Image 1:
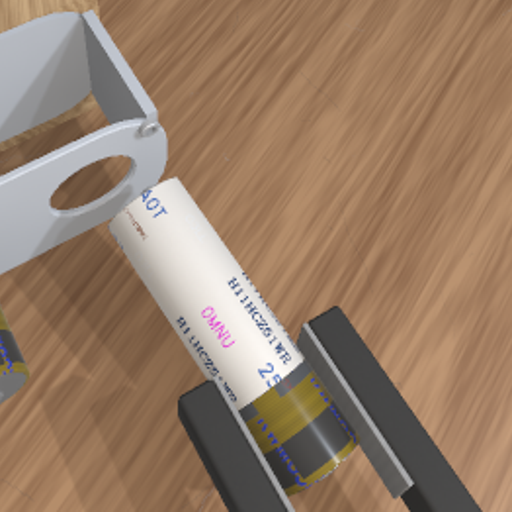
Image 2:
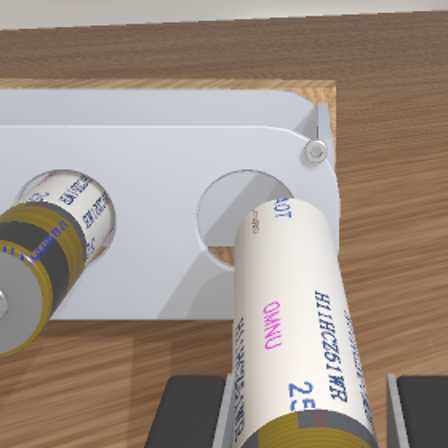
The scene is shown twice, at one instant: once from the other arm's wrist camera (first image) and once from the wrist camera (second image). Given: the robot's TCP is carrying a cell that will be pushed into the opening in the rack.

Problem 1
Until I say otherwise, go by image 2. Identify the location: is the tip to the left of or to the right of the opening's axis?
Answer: right
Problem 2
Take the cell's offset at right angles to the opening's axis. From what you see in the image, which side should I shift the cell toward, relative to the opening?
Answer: The left
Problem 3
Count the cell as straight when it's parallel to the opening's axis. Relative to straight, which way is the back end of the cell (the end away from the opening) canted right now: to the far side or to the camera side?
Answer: Far side
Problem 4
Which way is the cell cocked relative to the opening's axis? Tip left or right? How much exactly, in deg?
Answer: left, 8 degrees
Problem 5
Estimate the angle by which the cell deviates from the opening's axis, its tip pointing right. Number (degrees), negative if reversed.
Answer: -8
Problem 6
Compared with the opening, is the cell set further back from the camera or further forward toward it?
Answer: Further forward
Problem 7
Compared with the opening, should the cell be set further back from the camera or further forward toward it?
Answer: Further back
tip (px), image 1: [142, 202]
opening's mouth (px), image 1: [93, 186]
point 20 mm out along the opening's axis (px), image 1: [130, 254]
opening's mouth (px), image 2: [247, 222]
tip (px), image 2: [283, 240]
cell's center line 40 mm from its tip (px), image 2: [300, 405]
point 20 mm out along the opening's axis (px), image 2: [236, 265]
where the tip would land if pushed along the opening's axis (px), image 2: [285, 221]
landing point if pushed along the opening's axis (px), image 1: [124, 171]
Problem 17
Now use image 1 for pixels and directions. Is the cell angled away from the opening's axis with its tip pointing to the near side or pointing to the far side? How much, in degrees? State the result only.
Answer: near side, 12 degrees
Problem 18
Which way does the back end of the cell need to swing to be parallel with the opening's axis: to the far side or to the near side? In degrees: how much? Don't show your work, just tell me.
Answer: near side, 12 degrees
